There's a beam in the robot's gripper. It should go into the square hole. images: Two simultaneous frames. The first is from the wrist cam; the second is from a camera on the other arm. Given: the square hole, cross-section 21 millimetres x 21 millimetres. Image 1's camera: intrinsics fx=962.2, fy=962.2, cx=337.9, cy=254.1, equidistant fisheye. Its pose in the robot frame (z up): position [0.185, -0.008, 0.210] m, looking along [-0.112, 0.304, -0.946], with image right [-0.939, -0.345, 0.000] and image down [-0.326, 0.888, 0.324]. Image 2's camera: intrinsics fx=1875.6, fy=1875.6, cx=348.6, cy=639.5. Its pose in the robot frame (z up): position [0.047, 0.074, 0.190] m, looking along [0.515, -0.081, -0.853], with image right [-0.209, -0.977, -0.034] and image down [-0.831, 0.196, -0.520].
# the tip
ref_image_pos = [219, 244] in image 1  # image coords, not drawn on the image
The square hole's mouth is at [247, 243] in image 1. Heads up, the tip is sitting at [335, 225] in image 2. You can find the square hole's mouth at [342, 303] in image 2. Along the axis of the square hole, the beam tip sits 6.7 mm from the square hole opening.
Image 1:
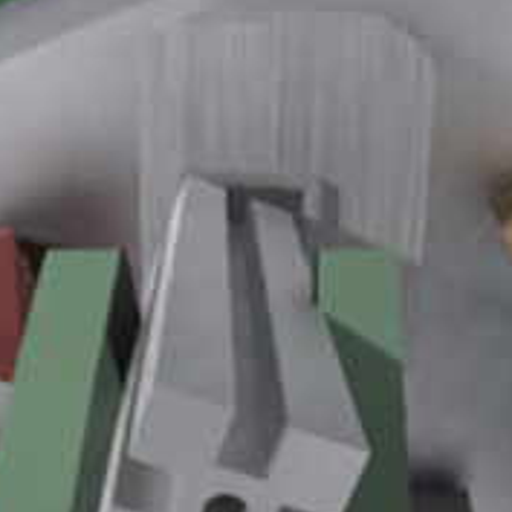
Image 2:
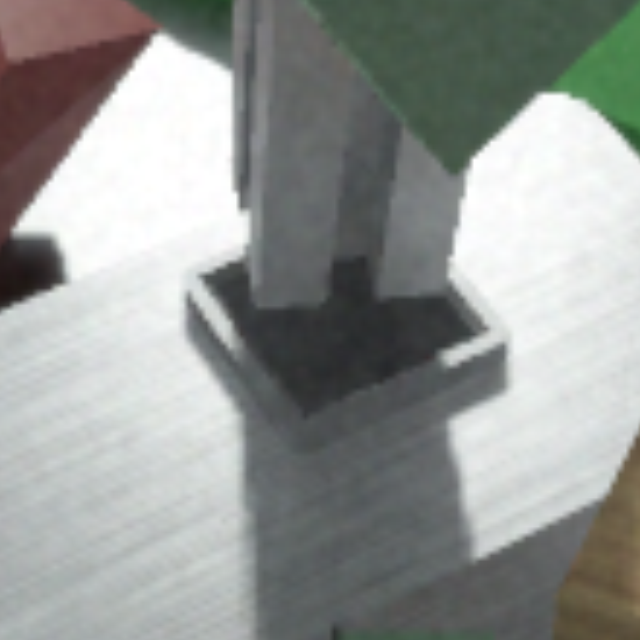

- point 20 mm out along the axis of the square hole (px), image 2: [335, 167]
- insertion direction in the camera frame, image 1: [0.00, -0.32, 0.95]
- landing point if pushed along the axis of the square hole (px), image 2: [337, 269]
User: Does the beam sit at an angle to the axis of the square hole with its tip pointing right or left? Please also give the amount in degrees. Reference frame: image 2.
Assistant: left, 7°
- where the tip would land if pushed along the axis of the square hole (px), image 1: [223, 232]
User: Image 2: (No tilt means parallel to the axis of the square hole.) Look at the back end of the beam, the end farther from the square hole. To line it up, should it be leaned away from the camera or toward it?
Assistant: Away
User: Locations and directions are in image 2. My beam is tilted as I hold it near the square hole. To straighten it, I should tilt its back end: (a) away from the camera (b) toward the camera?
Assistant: a
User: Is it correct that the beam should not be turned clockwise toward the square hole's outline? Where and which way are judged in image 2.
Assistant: Yes
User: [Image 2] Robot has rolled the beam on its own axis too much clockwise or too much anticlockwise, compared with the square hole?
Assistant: clockwise
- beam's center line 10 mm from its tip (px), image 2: [342, 161]
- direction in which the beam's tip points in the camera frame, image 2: [-0.08, 0.46, 0.89]
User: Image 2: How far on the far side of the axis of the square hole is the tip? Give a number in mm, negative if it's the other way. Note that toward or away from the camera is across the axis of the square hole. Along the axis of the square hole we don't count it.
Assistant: 5
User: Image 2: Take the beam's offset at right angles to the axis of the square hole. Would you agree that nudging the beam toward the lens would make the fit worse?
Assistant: No
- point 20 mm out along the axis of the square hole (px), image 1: [236, 280]
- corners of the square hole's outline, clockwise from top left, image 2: [211, 279], [377, 205], [477, 328], [304, 409]
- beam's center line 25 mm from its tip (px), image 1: [219, 284]
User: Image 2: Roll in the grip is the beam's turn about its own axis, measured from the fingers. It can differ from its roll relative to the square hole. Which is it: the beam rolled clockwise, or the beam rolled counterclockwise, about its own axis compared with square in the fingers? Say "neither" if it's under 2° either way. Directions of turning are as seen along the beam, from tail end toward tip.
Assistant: clockwise
